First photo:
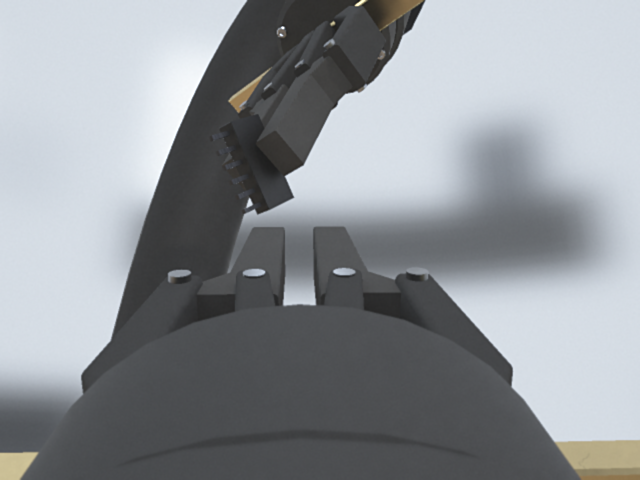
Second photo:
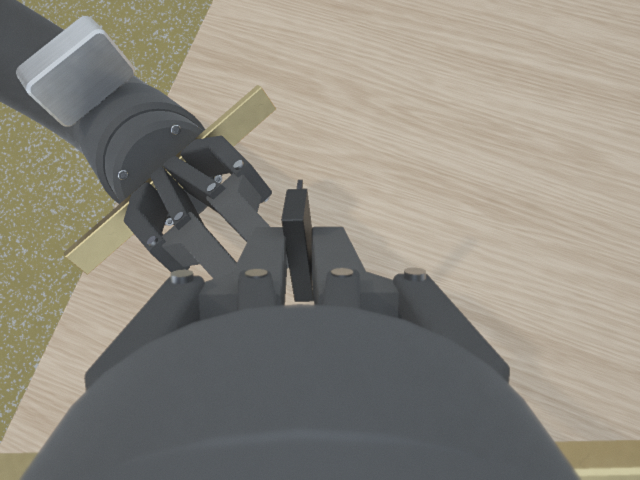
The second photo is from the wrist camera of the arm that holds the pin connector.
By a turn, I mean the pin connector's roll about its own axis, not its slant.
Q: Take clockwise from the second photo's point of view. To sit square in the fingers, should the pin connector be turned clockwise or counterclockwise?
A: Clockwise
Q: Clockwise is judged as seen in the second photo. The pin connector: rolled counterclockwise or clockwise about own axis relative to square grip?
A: Counterclockwise
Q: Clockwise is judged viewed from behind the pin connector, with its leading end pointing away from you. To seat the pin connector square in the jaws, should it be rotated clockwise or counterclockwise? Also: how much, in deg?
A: Clockwise, 6.0°
